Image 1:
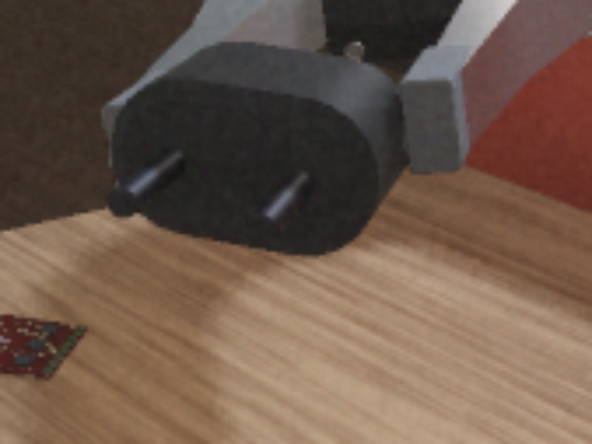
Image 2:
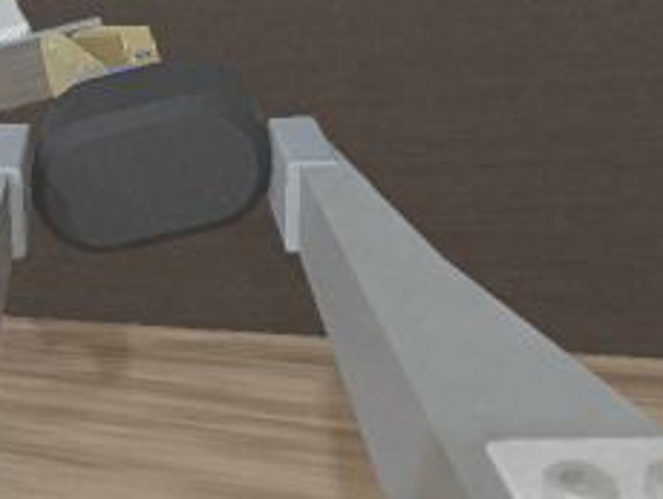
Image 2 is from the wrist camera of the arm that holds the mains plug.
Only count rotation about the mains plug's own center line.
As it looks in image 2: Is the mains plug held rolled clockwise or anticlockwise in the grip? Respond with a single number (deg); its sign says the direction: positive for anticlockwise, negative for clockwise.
+14
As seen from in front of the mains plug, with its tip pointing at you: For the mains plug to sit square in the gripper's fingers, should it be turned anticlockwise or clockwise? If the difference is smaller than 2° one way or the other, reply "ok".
Anticlockwise
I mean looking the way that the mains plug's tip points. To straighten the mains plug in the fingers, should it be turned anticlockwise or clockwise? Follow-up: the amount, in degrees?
Clockwise, 14°
